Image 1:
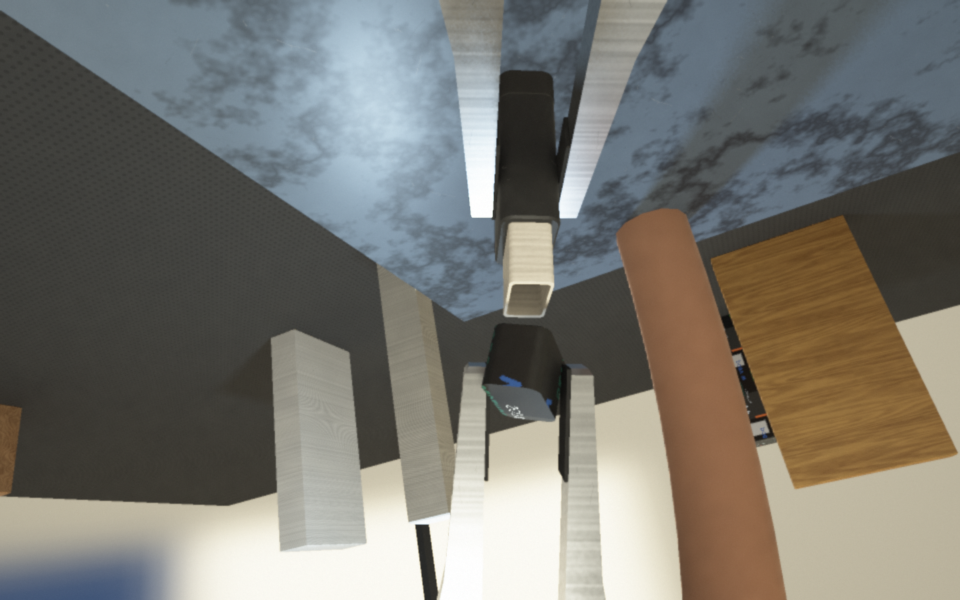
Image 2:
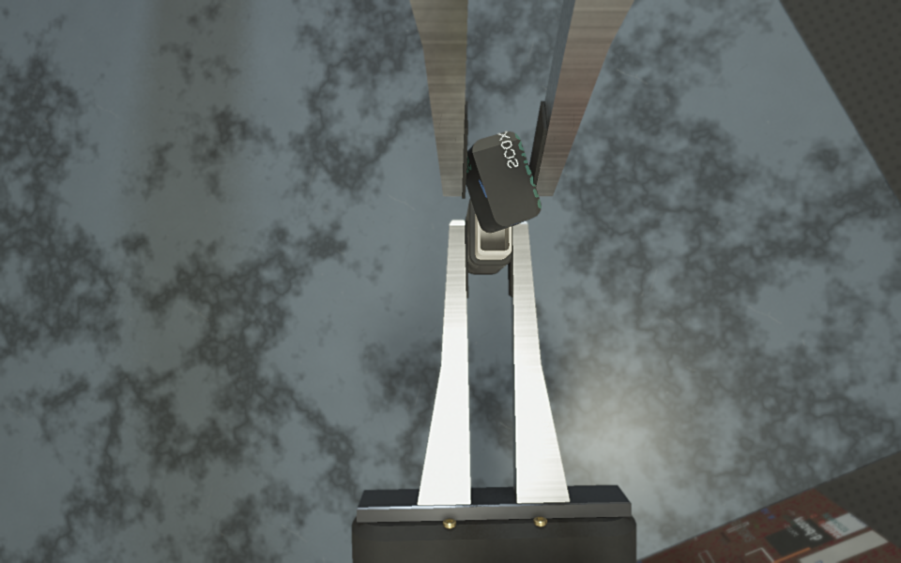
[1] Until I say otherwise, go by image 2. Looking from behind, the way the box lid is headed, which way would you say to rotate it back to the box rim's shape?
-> Clockwise.

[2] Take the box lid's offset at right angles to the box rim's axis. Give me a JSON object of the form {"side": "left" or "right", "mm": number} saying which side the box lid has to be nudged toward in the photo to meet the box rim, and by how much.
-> {"side": "right", "mm": 2}

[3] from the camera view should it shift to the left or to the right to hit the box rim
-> to the right

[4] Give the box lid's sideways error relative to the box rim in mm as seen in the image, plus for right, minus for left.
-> -2 mm

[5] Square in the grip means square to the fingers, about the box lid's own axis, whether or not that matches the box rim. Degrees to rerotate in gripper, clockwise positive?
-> +19°

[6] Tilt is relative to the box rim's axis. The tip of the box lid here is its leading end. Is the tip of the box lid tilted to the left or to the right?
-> The tip is tilted to the left.

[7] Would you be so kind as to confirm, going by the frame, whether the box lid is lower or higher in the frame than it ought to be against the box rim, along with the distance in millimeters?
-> Higher, 9 mm
